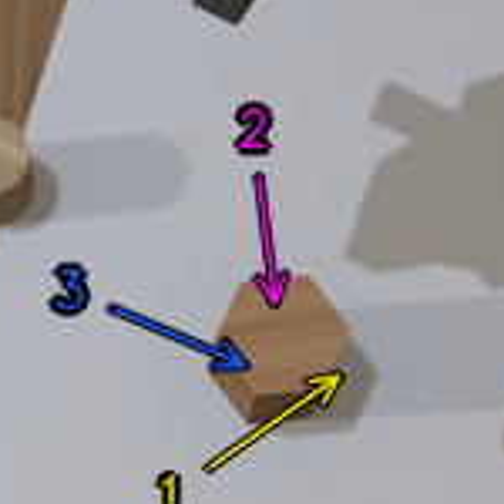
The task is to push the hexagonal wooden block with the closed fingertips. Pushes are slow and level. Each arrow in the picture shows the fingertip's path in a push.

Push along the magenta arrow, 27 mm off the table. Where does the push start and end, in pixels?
From (258, 176) to (274, 302)

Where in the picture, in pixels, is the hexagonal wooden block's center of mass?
(277, 351)

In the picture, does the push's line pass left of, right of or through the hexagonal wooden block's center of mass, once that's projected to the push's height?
Through it

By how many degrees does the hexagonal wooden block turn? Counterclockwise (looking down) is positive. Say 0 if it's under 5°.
0
